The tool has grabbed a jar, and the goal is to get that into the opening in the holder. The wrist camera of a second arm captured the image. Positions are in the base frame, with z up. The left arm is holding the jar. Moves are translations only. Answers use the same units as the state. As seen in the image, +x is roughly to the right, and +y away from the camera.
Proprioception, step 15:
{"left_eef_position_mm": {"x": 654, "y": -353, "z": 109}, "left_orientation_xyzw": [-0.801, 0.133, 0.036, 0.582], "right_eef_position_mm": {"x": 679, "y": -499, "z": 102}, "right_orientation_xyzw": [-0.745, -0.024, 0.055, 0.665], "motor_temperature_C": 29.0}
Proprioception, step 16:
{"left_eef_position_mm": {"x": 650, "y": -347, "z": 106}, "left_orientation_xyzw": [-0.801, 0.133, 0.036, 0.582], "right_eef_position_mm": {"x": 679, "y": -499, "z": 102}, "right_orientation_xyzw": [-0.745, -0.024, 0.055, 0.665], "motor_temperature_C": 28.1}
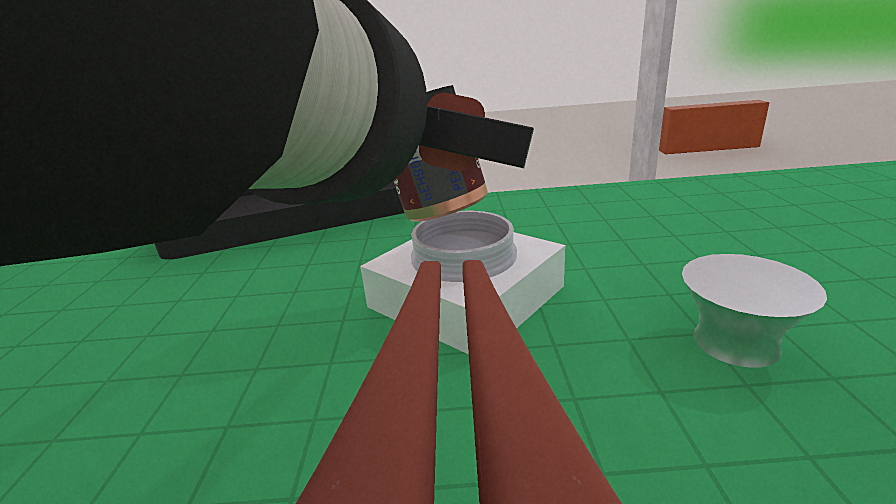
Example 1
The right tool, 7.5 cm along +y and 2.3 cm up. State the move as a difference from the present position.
{"x": 0, "y": 75, "z": 23}
